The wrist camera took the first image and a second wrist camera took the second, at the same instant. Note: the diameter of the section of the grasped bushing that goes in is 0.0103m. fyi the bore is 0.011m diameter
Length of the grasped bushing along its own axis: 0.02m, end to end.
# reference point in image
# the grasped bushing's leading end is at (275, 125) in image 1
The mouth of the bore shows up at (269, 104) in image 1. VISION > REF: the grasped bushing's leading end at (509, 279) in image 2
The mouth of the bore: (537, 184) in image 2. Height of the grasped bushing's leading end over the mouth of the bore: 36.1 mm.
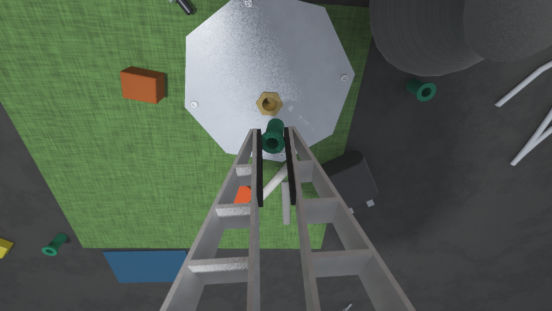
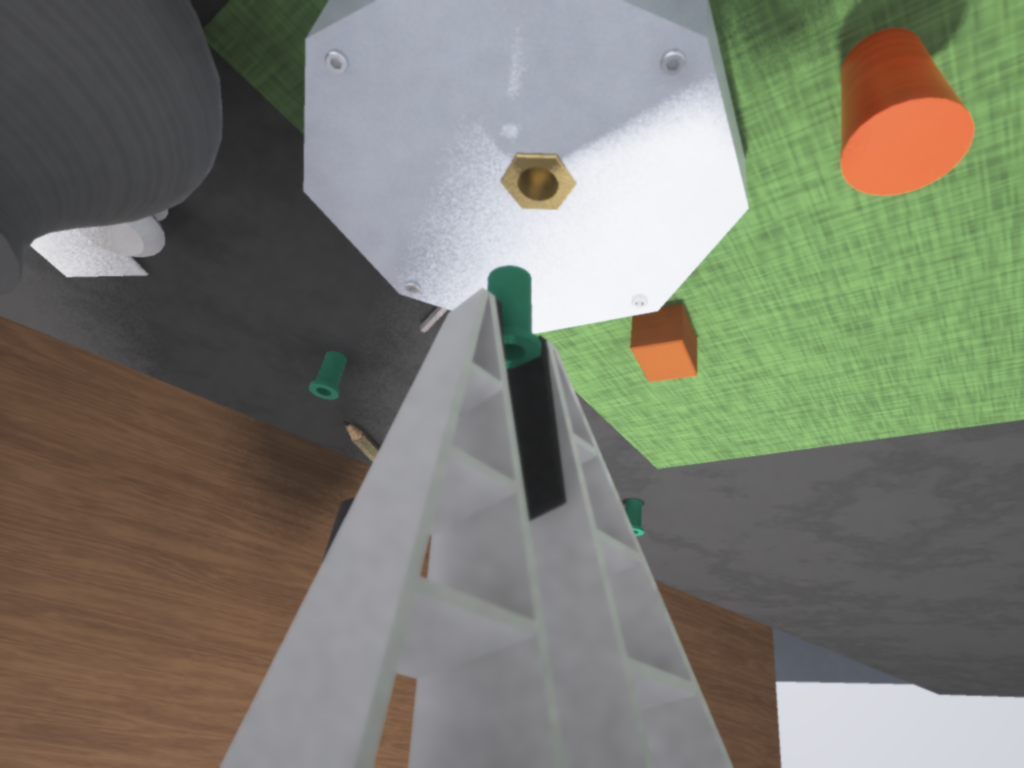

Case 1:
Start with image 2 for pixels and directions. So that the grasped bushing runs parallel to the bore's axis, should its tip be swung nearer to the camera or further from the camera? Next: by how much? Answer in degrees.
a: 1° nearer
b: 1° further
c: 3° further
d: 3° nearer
c
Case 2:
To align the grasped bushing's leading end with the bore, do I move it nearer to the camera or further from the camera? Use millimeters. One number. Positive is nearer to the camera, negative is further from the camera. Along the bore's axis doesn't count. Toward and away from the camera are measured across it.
-2.5
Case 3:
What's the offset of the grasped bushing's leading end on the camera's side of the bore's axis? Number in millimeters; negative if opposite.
2.5
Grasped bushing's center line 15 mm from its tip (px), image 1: (273, 138)
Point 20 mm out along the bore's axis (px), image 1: (270, 115)
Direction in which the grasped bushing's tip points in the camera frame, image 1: [0.10, -0.59, 0.80]
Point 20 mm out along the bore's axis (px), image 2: (527, 238)
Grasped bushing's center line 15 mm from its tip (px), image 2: (509, 334)
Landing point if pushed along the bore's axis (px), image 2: (531, 175)
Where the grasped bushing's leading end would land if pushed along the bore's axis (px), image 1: (274, 104)
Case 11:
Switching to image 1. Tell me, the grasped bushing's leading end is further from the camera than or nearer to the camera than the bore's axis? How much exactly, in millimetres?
Further, 0.5 mm
